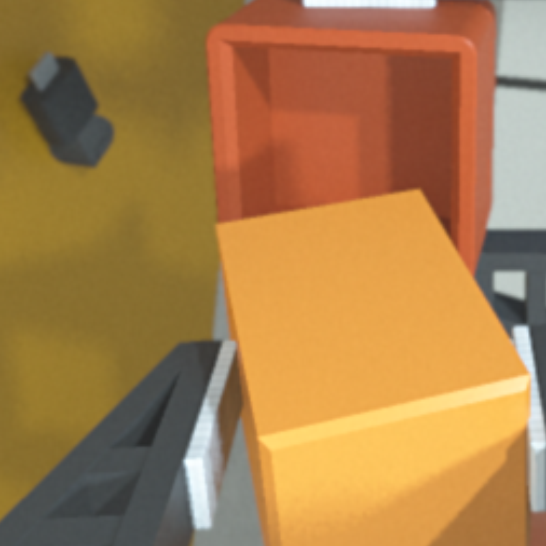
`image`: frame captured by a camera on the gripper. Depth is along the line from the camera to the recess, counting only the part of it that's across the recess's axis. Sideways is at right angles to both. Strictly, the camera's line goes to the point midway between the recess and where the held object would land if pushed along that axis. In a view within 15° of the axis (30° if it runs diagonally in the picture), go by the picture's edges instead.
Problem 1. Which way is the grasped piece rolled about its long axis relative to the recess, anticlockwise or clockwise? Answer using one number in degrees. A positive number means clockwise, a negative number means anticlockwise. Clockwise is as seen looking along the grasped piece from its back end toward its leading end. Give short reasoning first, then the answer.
Across its leading end, its midline runs from (233, 308) to (414, 272)
Matched to the recess, that would run from (233, 304) to (414, 275)
So it's rolled about 2° anticlockwise
Final answer: -2
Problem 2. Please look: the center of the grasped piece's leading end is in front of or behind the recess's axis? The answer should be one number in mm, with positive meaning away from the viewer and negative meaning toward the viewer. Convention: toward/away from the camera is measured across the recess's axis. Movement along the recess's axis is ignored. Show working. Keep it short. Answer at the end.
Leading end at (326, 289), recess at (340, 160)
Gap along the axis ≈ 18.9 mm
Pushed straight in, it lands at (362, 222)
Its miss has a component of 42.3 px away from the viewer
Scale that way ≈ 6.4 px/mm
Offset = 42.3 / 6.4 = 6.6 mm
Final answer: 6.6
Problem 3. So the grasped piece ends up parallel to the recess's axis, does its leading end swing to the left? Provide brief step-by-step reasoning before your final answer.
Leading end at (326, 289)
30 mm back along its center line: (385, 456)
If it were straight, that would be at (242, 447)
The difference has a component of 129.1 px to the right
At about 10.36 px/mm, that's 129.1 / 10.36 = 12.5 mm
Its back end leans asin(12.5 / 30) = 25° that way, so its leading end points to the left
Final answer: no
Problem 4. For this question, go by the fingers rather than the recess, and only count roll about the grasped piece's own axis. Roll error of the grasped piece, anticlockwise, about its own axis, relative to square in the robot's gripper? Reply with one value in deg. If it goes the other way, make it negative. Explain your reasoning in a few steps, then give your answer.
Across its leading end, its midline runs from (233, 308) to (414, 272)
Square in the fingers, that would run from (233, 308) to (414, 271)
So it's rolled about 1° clockwise
Final answer: -1
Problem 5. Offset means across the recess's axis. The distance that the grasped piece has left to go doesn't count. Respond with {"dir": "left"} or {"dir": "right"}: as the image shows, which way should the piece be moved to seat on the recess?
{"dir": "left"}
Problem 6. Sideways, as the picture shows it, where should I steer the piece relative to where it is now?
Further left
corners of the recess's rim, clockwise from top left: (228, 49), (451, 60), (449, 268), (240, 252)
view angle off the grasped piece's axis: 34 degrees
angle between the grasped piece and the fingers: 16 degrees
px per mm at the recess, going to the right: 7.2
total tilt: 26 degrees
